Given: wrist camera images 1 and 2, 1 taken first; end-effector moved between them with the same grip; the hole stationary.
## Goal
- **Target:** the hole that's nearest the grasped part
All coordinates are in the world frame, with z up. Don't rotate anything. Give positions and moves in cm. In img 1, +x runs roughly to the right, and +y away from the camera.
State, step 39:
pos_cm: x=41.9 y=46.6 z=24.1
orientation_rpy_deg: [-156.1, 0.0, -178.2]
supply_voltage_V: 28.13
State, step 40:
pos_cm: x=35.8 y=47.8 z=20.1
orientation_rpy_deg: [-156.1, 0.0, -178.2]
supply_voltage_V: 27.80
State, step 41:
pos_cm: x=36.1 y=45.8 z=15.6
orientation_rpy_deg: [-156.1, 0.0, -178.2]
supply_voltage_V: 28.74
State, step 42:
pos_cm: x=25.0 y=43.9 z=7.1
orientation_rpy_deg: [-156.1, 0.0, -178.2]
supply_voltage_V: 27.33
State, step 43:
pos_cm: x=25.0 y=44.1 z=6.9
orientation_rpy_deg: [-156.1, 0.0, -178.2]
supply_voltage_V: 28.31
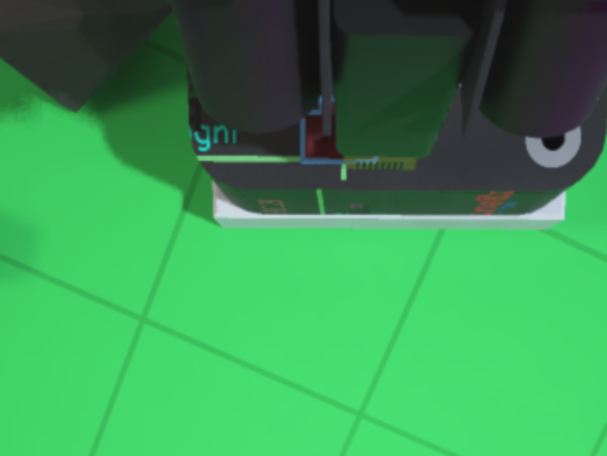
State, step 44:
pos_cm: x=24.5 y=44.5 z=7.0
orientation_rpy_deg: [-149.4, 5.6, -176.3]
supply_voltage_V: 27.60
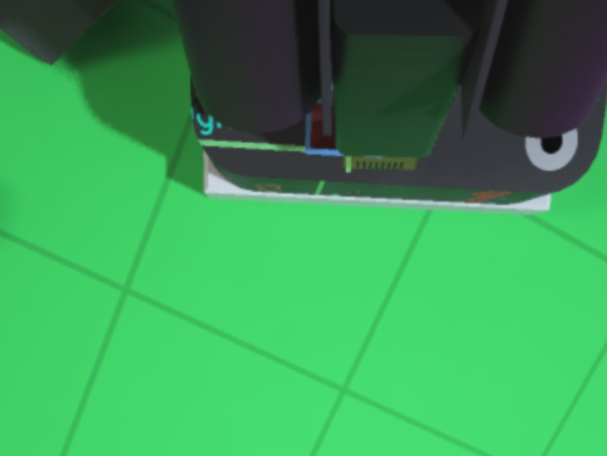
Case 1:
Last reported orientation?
[-149.4, 5.6, -176.3]
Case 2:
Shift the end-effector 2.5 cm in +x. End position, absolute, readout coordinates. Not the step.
x=27.0 y=44.5 z=7.0
